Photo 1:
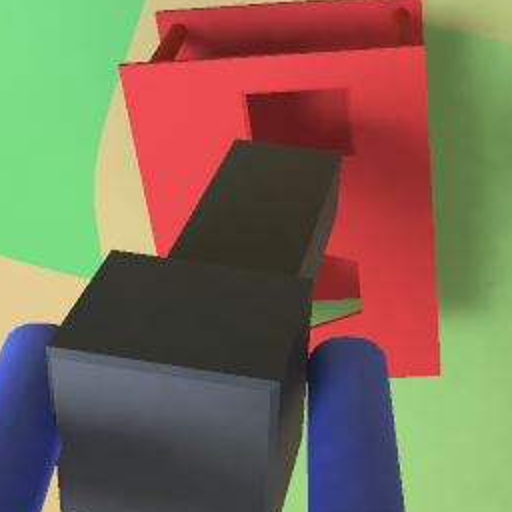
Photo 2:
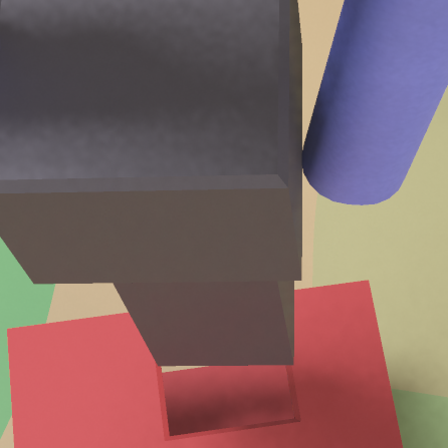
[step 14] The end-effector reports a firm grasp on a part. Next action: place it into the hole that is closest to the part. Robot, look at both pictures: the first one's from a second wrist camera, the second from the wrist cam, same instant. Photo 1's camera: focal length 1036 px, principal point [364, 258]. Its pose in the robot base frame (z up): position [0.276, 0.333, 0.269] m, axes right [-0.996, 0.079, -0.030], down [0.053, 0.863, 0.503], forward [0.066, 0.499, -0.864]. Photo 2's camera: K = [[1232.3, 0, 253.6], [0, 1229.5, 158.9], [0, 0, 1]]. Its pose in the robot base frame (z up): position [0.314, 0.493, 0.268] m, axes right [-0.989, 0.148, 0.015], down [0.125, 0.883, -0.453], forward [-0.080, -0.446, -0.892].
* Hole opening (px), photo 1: [298, 123]
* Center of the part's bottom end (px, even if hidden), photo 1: [288, 175]
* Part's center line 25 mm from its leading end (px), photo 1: [262, 232]
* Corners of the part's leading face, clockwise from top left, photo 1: [242, 142], [336, 155], [332, 207], [241, 194]
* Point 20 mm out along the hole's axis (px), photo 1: [290, 159]
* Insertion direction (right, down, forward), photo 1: [0.03, -0.50, 0.86]
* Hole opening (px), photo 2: [226, 384]
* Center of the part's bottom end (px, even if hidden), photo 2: [227, 325]
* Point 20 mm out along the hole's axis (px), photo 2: [225, 351]
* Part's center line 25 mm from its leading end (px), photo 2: [209, 271]
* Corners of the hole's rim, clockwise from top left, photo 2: [159, 353], [281, 336], [294, 417], [169, 435]
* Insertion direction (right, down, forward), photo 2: [-0.02, 0.45, 0.89]
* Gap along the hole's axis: 30.3 mm
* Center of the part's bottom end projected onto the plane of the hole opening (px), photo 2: [228, 378]
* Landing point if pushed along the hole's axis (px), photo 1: [300, 119]
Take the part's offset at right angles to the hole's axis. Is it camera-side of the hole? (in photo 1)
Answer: Yes.
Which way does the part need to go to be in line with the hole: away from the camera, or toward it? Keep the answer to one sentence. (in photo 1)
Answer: It needs to go away from the camera.
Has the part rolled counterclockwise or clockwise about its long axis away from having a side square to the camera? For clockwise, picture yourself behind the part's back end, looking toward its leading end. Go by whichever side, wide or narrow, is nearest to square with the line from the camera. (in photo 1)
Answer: Counterclockwise
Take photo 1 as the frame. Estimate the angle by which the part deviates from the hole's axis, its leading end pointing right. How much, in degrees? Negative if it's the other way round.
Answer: 5.6
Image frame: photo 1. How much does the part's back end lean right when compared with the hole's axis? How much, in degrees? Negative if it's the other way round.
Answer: -5.6
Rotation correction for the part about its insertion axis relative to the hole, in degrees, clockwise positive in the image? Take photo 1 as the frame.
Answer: -9.6
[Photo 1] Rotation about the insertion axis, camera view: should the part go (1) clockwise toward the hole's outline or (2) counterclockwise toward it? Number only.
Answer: 2
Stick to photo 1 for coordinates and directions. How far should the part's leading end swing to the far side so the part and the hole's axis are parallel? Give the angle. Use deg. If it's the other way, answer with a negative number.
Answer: 1.8
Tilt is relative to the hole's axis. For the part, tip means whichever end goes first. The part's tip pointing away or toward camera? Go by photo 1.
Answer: toward
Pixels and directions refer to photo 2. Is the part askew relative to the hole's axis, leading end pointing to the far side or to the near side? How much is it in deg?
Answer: 0.7° to the far side
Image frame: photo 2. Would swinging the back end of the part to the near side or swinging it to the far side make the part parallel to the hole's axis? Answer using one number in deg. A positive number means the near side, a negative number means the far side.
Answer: -0.7
